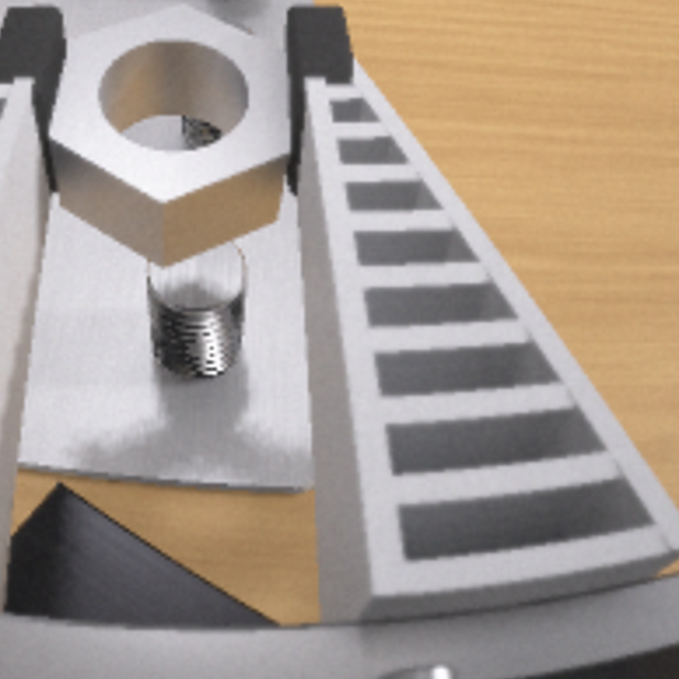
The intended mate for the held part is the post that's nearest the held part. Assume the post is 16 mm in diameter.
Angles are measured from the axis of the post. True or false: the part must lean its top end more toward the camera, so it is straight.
False
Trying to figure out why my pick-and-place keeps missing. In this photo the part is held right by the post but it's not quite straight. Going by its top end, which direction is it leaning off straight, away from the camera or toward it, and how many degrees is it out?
Toward the camera, 4°
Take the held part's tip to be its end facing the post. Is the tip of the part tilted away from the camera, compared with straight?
Yes
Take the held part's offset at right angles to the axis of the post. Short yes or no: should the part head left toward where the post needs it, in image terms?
No
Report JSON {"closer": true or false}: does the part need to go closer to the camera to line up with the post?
{"closer": false}
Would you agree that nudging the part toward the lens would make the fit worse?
Yes
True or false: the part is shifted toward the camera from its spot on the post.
True
